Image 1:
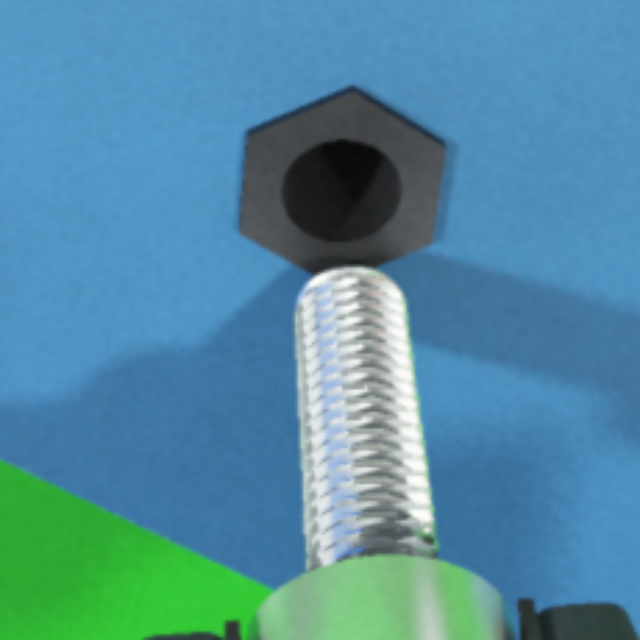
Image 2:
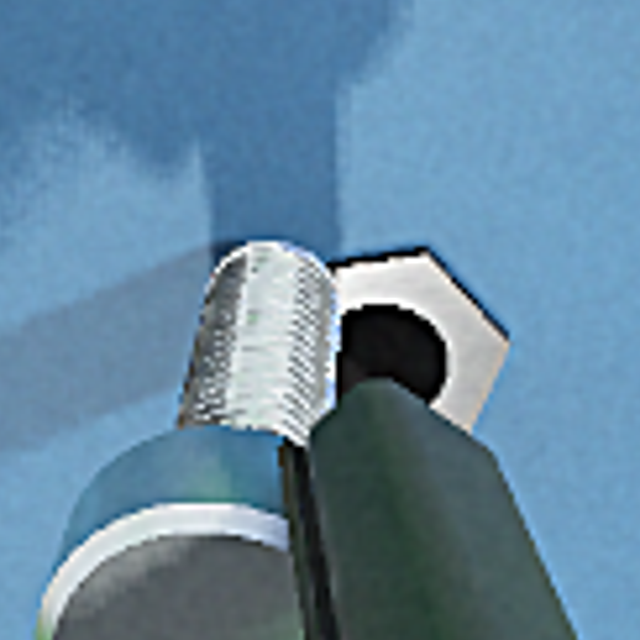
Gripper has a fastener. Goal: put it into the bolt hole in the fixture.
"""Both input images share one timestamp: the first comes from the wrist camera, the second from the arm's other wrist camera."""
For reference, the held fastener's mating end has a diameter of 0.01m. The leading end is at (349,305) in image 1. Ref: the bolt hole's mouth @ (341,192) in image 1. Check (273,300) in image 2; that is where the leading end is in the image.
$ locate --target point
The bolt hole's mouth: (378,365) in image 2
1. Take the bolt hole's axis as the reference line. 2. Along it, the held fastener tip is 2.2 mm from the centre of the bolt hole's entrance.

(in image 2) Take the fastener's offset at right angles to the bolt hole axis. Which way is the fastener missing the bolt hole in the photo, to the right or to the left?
It's missing it to the left.

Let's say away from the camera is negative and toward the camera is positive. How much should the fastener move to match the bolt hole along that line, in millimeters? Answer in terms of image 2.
-7.4 mm

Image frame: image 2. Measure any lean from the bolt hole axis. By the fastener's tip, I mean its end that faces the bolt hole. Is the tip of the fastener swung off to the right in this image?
Yes.

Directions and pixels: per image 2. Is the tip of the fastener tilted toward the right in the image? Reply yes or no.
yes

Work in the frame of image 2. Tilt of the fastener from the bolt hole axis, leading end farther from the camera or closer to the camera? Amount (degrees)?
5° farther

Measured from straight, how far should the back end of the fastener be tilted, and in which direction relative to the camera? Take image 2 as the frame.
5°, away from the camera
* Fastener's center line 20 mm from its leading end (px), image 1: (365,482)
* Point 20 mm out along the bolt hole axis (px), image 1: (355,332)
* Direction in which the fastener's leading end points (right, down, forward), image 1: [-0.05, -0.57, 0.82]
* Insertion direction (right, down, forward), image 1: [-0.04, -0.47, 0.88]
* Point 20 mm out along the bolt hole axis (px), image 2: (401,538)
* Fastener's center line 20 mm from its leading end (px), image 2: (250,445)
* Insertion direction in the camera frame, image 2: [0.04, -0.32, 0.95]
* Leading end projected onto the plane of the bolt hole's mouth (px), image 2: (272,284)
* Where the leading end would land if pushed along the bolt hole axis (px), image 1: (348,290)
